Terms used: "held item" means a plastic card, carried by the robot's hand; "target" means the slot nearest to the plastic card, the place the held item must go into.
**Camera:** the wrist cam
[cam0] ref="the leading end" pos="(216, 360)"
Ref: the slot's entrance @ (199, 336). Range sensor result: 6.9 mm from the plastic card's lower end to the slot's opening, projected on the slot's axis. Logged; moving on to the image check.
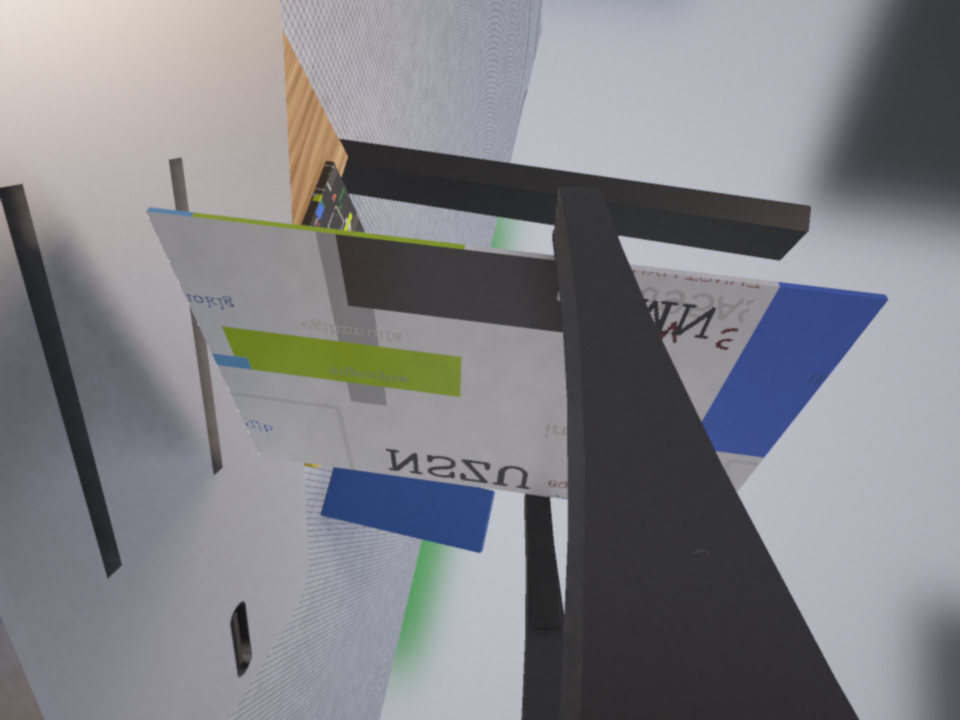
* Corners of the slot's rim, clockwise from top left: (168, 159), (181, 157), (222, 467), (213, 476)
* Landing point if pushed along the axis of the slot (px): (175, 352)

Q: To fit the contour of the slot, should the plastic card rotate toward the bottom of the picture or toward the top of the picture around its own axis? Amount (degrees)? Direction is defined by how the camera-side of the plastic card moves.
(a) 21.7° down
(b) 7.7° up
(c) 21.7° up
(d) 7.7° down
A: c

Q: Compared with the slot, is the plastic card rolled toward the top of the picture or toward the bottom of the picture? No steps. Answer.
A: Down

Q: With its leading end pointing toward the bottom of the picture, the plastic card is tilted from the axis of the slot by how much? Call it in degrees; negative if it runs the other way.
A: 3.8
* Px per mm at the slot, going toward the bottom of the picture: 6.1
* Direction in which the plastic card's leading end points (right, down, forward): [-0.99, -0.13, 0.05]

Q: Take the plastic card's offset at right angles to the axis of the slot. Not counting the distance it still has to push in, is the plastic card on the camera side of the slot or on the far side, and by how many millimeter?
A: On the camera side, 5.0 mm.

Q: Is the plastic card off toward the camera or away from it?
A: toward
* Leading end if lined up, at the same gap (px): (238, 344)

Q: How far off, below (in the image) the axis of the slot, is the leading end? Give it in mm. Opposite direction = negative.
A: 3.2

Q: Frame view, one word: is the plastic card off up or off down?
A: down
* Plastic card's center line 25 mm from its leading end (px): (374, 381)

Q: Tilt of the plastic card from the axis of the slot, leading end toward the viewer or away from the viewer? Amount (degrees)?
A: Toward, 4.7°
